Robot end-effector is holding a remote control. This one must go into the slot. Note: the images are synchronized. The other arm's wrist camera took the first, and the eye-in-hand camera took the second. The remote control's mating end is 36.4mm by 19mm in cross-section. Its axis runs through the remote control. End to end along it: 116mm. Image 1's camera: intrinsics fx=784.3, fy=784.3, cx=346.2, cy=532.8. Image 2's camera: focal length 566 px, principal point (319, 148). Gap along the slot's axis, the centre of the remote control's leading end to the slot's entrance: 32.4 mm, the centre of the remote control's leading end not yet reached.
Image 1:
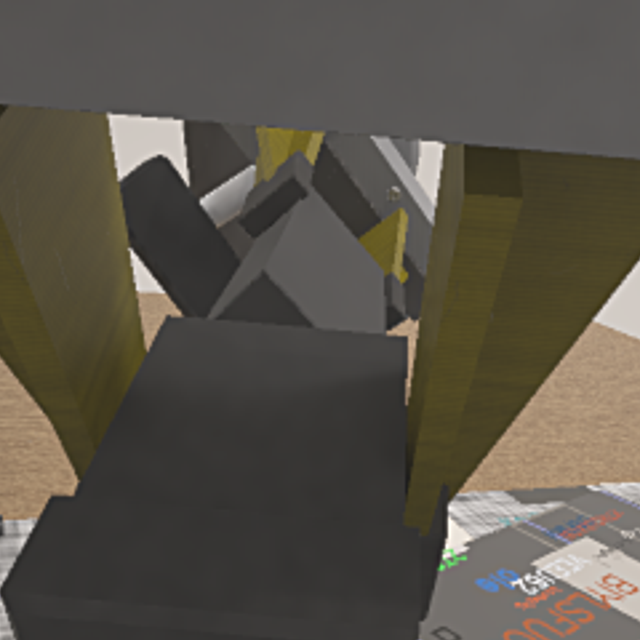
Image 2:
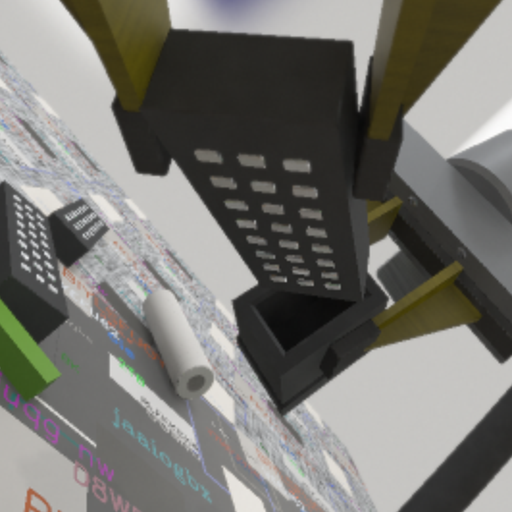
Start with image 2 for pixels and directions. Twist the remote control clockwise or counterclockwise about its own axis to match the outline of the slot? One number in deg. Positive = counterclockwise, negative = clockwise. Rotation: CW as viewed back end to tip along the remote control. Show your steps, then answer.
Across its tip, its midline runs from (269, 262) to (365, 276)
Matched to the slot, that would run from (276, 299) to (355, 240)
So it's rolled about 46° clockwise
Final answer: 46
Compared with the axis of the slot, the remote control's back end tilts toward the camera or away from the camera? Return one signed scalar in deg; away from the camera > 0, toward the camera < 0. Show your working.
Tip at (316, 269)
50 mm back along its center line: (297, 215)
If it were straight, that would be at (321, 194)
The difference has a component of 20.3 px toward the camera
At about 3.01 px/mm, that's 20.3 / 3.01 = 6.7 mm
Its back end leans asin(6.7 / 50) = 8° that way, so its tip points away from the camera
Final answer: -8
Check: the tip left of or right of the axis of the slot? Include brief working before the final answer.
Tip at (316, 269), slot at (310, 299)
Gap along the axis ≈ 32.4 mm
Pushed straight in, it lands at (314, 303)
Its miss has a component of 3.5 px right
Scale that way ≈ 2.46 px/mm
Offset = 3.5 / 2.46 = 1.4 mm
Final answer: right
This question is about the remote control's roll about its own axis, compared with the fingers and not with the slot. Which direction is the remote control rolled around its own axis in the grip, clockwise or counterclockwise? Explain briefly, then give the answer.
Across its tip, its midline runs from (269, 262) to (365, 276)
Square in the fingers, that would run from (268, 265) to (365, 272)
So it's rolled about 4° clockwise
Final answer: clockwise
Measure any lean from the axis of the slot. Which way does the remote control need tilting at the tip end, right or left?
Left
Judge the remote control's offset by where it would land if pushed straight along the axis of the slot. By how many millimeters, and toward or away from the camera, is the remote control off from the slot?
1.7 mm toward the camera.
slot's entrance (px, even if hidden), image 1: (285, 468)
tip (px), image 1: (294, 369)
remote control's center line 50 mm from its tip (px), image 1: (311, 302)
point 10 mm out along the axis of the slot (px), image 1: (292, 434)
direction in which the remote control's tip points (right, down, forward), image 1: [-0.03, 0.52, -0.85]
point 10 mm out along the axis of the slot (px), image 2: (311, 289)
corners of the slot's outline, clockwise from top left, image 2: (254, 304), (333, 252), (366, 294), (285, 351)
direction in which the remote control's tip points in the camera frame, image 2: [0.10, 0.49, 0.87]
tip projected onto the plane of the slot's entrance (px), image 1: (272, 467)
